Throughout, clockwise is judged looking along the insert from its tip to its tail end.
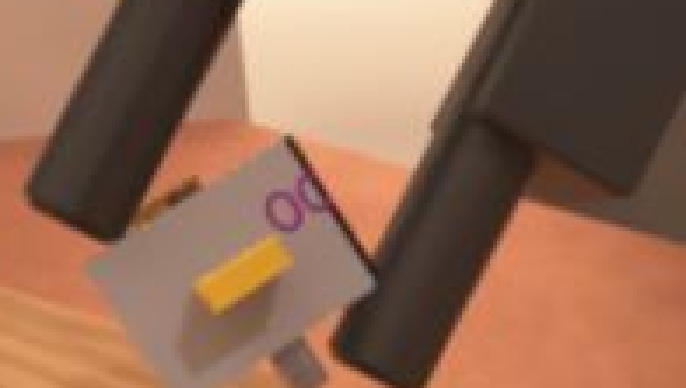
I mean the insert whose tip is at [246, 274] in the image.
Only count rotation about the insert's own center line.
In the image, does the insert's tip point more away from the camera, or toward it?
Toward
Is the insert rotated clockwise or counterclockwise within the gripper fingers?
Clockwise
